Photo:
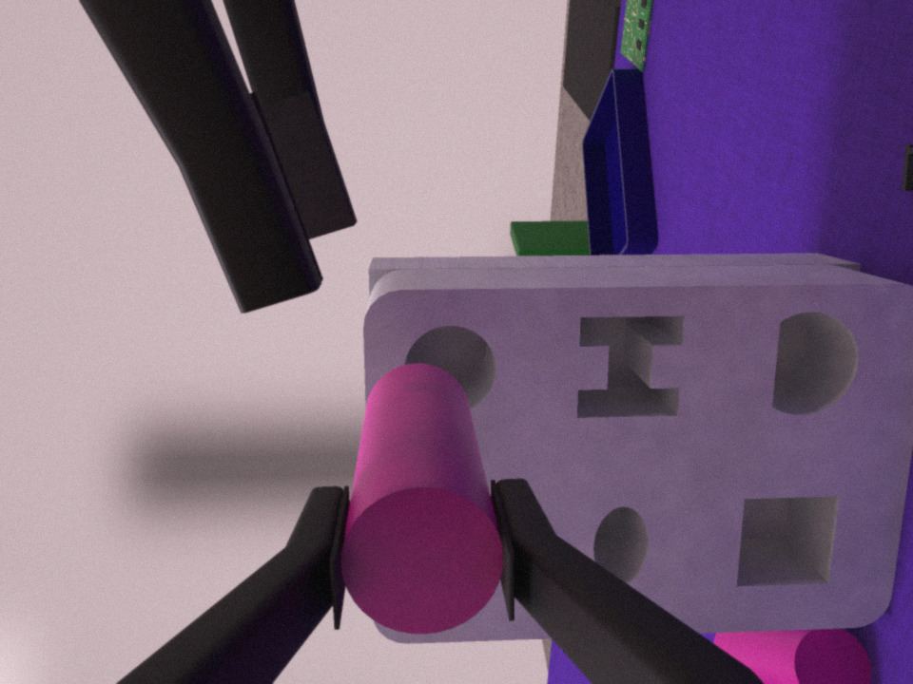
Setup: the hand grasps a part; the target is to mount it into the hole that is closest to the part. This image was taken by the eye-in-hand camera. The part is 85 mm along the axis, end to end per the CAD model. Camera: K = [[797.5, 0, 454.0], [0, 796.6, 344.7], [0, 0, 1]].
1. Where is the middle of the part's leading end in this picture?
(417, 413)
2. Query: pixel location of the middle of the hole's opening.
(450, 370)
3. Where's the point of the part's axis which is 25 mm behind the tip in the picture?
(418, 444)
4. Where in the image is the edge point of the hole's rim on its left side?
(404, 375)
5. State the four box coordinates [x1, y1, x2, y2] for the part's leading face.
[366, 363, 468, 461]
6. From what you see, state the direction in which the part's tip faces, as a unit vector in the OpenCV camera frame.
[-0.06, -0.24, 0.97]
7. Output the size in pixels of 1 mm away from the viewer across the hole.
3.0
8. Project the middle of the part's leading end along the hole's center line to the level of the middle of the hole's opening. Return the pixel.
(416, 381)
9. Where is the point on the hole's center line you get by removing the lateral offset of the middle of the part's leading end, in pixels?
(455, 400)
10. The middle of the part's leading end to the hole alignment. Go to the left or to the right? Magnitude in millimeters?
Right, 11.2 mm
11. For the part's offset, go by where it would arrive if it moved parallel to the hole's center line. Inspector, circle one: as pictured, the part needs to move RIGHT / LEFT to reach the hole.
Right
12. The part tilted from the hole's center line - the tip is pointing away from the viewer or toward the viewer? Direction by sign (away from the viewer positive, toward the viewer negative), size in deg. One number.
0
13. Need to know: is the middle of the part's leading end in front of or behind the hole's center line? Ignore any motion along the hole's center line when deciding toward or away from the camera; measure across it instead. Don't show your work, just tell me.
Behind
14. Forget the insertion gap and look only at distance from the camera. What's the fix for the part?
Move it toward the camera.
